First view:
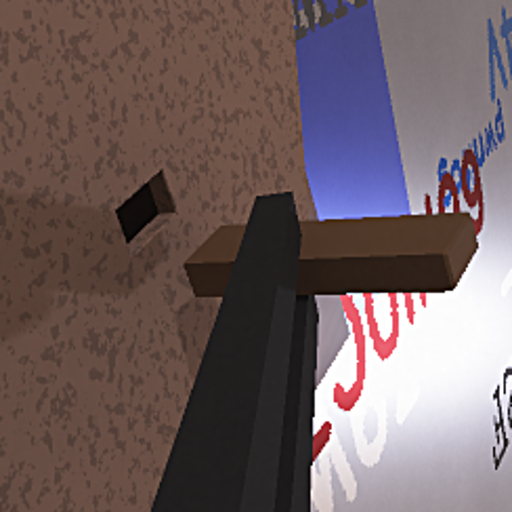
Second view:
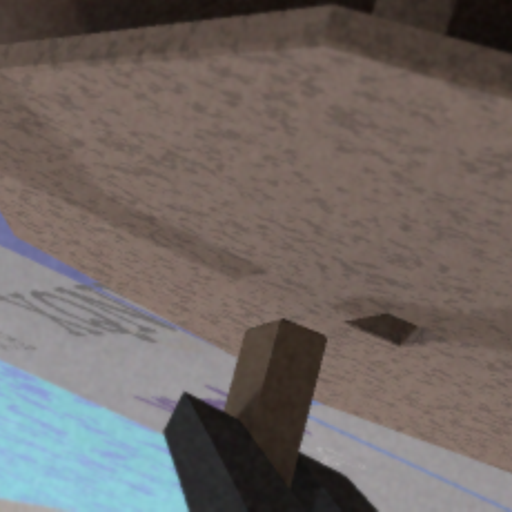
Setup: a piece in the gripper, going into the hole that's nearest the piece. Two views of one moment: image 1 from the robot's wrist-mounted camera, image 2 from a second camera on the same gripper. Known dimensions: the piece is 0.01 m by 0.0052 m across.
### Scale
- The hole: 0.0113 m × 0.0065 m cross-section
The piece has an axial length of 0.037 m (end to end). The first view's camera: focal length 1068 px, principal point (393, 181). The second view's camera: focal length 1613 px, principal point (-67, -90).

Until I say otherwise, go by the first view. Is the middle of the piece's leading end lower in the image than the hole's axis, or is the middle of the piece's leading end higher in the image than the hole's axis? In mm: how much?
Lower, 6.7 mm

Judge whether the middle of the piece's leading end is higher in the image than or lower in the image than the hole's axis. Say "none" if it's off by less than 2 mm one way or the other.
Lower

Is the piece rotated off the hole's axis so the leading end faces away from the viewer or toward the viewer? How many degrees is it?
Away, 3 degrees

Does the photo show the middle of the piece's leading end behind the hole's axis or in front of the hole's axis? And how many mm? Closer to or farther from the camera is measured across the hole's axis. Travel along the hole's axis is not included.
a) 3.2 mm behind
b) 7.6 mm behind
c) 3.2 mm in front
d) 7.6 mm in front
b

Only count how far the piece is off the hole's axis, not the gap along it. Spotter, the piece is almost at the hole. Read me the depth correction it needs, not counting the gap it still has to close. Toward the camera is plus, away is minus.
+7.6 mm
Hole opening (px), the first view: (147, 211)
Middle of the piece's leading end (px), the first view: (206, 260)
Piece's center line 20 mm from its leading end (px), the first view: (337, 255)
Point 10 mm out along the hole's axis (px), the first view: (214, 208)
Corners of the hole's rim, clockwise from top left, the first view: (116, 210), (162, 169), (176, 212), (132, 256)
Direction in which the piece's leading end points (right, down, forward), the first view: [-0.90, 0.06, 0.43]
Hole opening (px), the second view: (394, 331)
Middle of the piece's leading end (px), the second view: (286, 331)
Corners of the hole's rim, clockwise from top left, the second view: (343, 322), (389, 314), (448, 340), (399, 347)
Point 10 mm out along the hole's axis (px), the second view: (366, 426)
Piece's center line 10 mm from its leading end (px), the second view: (261, 426)
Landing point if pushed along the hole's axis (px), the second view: (297, 296)
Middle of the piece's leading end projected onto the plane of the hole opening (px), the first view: (182, 261)

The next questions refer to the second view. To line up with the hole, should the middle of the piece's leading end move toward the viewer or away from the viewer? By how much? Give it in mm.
Toward, 0.1 mm
